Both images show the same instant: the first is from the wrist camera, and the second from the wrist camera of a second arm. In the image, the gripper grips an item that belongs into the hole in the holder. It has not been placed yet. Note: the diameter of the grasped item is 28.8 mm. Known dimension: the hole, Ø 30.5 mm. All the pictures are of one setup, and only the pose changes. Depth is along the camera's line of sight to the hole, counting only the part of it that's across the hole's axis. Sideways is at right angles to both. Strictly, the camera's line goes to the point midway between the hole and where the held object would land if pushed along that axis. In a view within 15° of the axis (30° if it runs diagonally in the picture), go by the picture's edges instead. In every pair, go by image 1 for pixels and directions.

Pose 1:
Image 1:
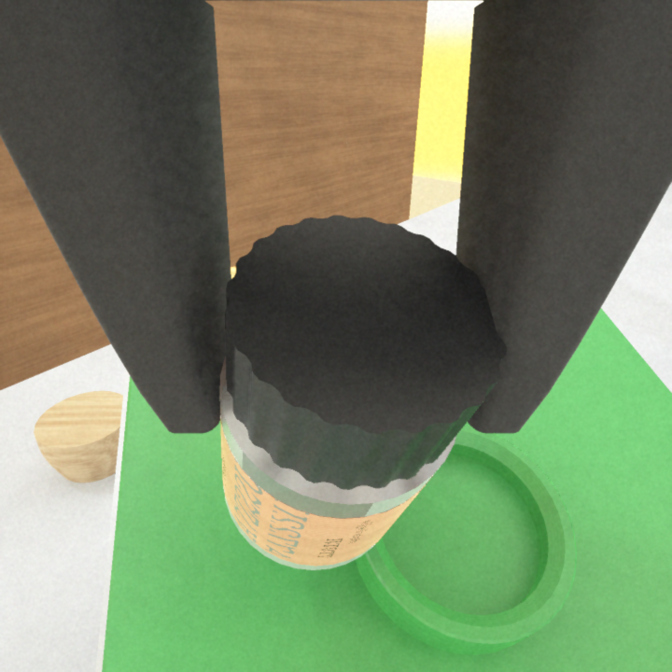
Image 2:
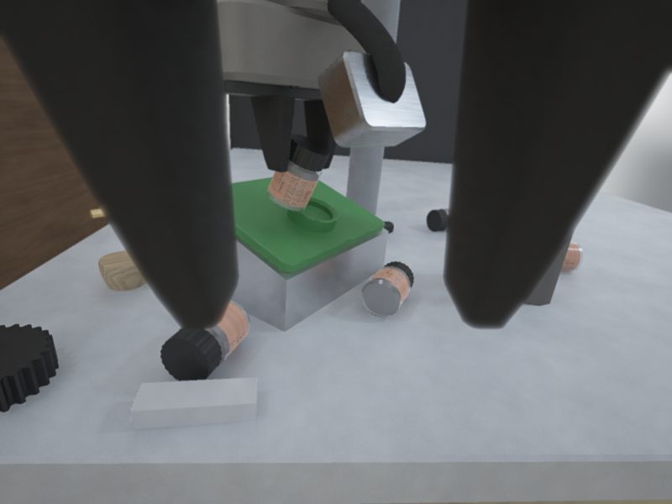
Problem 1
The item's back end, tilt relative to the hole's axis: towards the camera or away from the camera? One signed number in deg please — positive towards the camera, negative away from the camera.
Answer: 1
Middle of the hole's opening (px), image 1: [465, 514]

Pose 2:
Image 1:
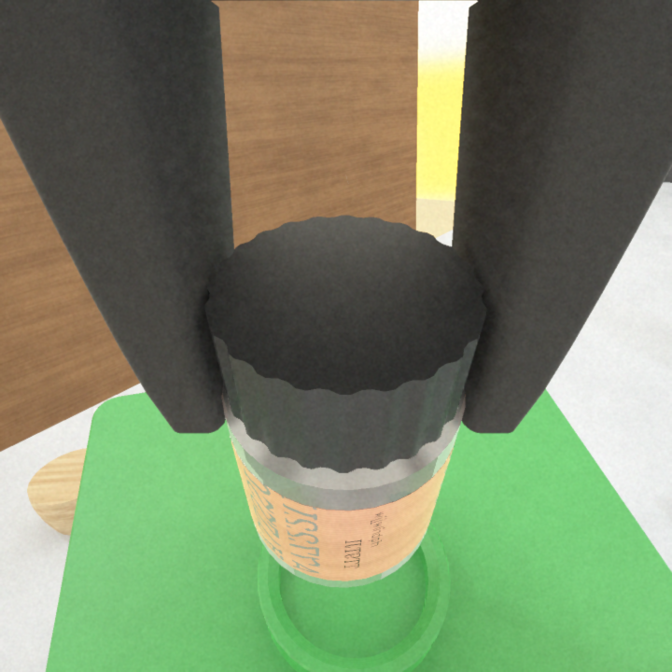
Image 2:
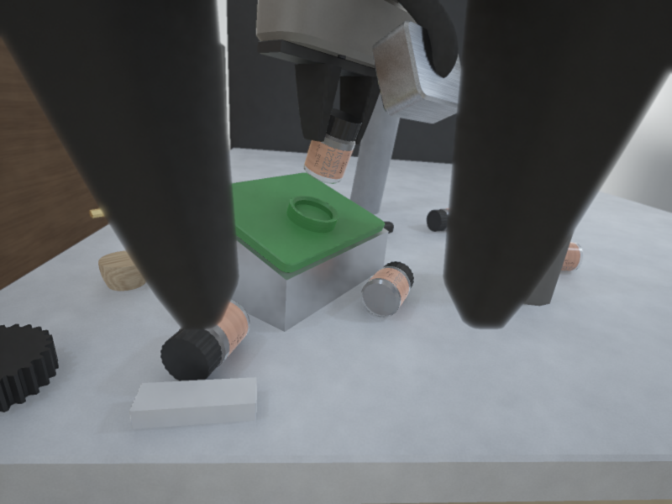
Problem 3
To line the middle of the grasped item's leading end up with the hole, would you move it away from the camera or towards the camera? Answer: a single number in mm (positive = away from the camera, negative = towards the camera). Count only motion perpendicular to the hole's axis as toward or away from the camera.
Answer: -1
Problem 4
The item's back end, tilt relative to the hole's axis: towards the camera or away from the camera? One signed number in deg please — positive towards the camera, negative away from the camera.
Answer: 0
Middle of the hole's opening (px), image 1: [353, 566]

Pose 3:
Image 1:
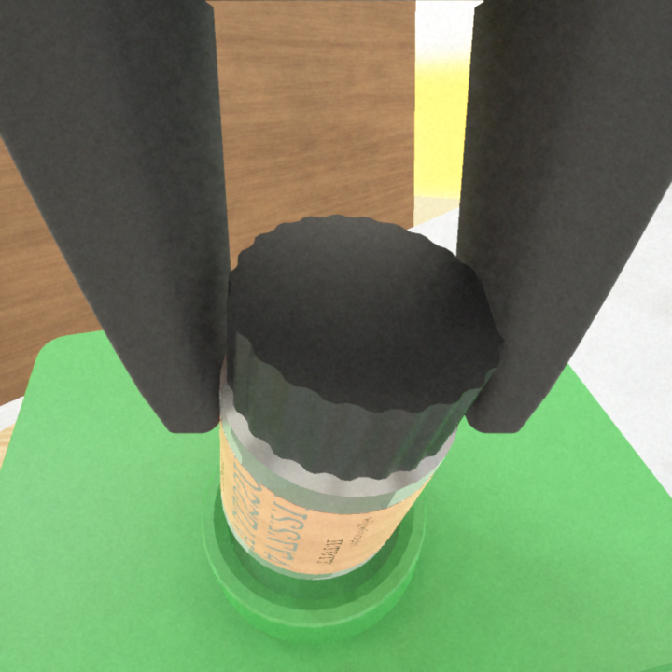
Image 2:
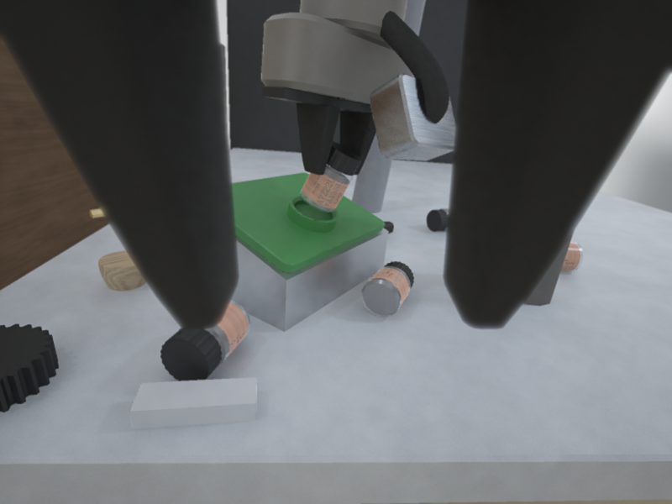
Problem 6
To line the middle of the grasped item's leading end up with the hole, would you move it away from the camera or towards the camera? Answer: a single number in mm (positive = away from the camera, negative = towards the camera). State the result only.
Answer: 0
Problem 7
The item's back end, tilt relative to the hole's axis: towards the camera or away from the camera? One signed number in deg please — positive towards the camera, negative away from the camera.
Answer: 4
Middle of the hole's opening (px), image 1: [314, 499]
